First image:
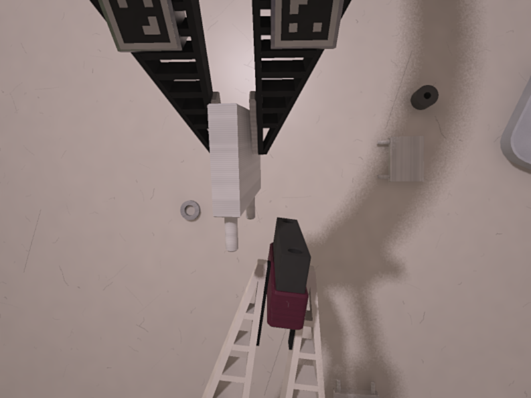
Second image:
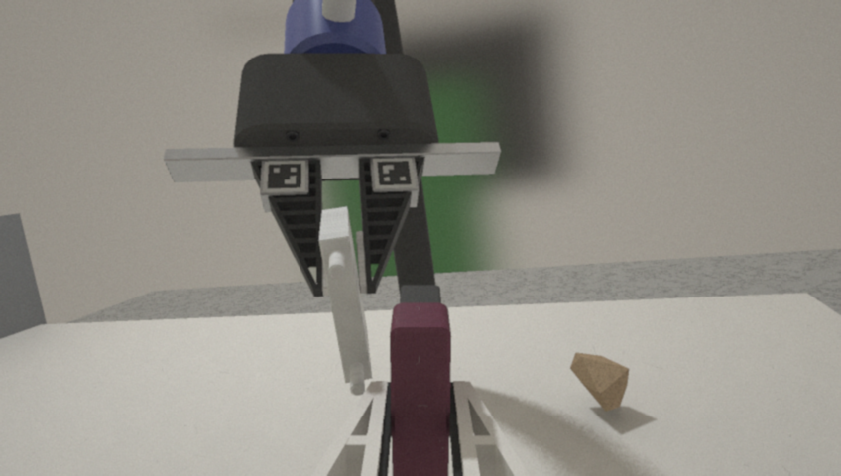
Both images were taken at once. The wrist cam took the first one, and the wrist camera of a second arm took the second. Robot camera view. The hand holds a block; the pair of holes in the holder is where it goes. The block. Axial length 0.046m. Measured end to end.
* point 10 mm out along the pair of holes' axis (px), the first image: (294, 211)
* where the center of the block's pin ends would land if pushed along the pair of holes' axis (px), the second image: (347, 335)
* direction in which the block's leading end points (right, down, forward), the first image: [0.01, 0.98, 0.20]
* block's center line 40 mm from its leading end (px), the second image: (345, 278)
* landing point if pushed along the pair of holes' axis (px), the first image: (242, 234)
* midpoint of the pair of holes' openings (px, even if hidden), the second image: (420, 364)
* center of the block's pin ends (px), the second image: (347, 333)

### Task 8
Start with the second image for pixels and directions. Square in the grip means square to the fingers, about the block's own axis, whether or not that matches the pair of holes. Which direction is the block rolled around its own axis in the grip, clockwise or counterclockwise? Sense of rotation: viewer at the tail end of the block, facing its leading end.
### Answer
clockwise

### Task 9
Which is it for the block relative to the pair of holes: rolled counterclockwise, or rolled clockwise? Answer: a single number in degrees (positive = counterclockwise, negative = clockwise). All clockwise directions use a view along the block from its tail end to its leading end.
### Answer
-6.5
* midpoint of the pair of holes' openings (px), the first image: (290, 233)

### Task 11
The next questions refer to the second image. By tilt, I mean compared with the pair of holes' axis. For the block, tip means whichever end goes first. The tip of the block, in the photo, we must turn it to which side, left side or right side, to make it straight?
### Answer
left

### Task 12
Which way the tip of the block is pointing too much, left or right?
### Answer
It points too much to the right.

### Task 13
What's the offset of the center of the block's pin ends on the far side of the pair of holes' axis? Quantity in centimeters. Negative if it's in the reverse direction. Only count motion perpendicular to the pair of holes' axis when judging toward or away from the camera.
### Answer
-0.60
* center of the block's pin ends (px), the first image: (242, 231)
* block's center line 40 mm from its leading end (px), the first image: (239, 127)
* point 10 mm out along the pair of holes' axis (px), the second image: (420, 346)

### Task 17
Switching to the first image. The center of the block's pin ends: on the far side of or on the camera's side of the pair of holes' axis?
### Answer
camera's side

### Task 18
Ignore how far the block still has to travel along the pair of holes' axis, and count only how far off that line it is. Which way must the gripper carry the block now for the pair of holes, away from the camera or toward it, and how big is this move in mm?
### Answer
Away from the camera, 9.8 mm.
